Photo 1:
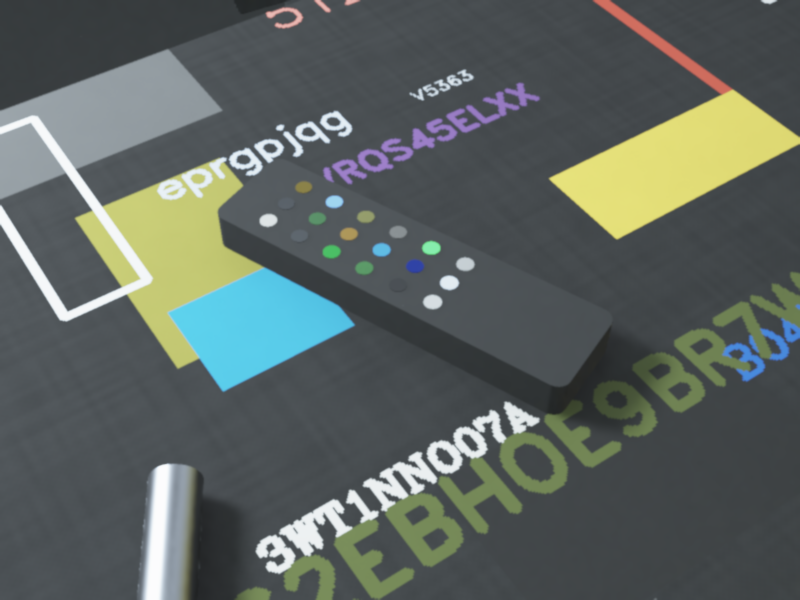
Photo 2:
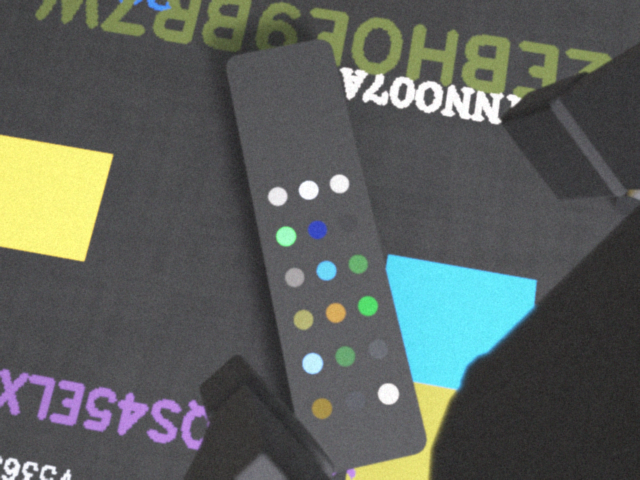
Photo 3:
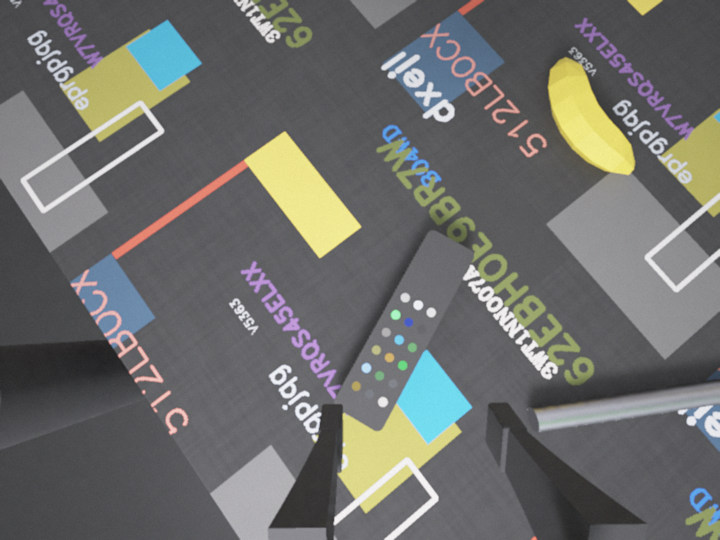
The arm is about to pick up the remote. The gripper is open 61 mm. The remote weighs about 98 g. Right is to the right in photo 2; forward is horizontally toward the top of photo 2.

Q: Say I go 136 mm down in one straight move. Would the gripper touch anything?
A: Yes.
